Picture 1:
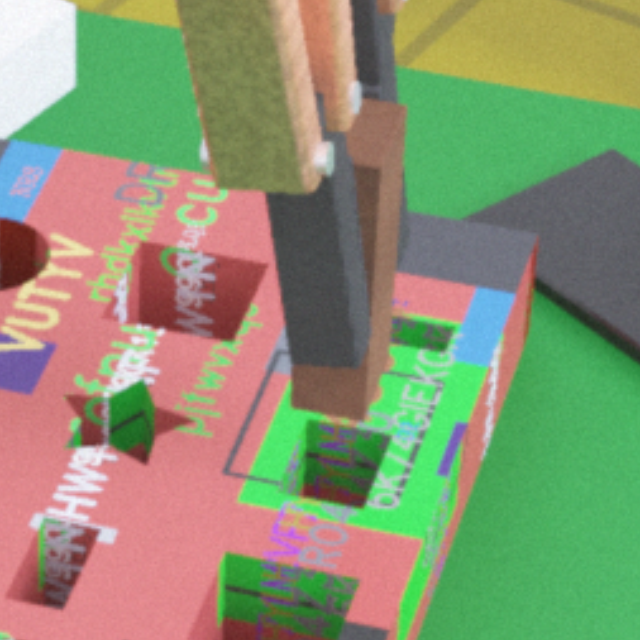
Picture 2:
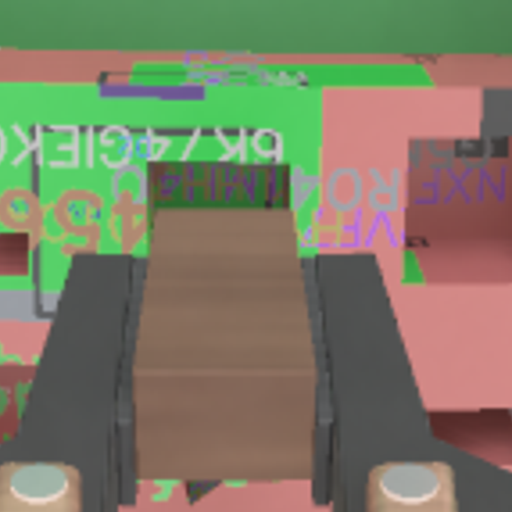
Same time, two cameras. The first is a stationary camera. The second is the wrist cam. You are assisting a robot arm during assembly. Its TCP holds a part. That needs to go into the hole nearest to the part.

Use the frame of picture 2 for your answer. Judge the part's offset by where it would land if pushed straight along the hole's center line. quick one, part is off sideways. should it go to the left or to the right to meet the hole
to the left
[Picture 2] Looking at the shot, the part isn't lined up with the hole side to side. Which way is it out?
Right
